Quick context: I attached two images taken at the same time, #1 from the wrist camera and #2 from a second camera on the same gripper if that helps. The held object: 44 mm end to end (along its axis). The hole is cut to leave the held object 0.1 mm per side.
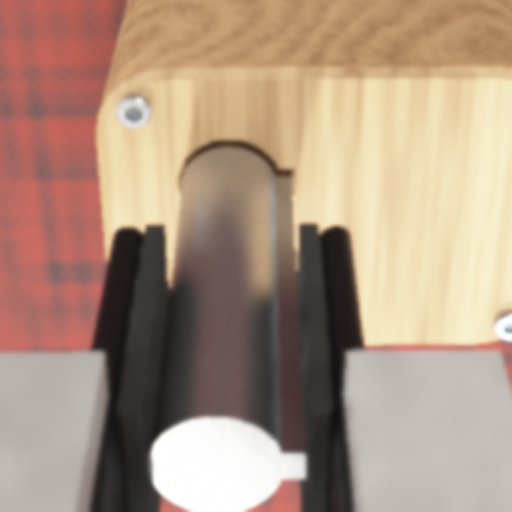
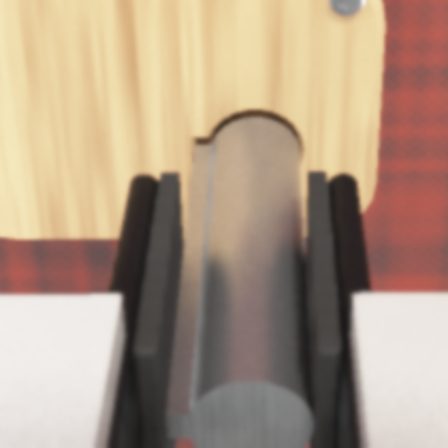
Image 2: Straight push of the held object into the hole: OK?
Yes. It's lined up and straight, so guide it straight in.
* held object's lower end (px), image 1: (229, 187)
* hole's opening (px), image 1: (229, 182)
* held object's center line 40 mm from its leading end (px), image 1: (218, 432)
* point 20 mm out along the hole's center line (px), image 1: (225, 285)
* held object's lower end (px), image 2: (255, 154)
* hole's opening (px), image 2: (255, 149)
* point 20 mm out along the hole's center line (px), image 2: (253, 249)
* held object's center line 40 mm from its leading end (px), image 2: (251, 392)
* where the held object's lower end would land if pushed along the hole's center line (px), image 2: (255, 150)
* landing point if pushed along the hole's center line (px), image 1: (229, 182)
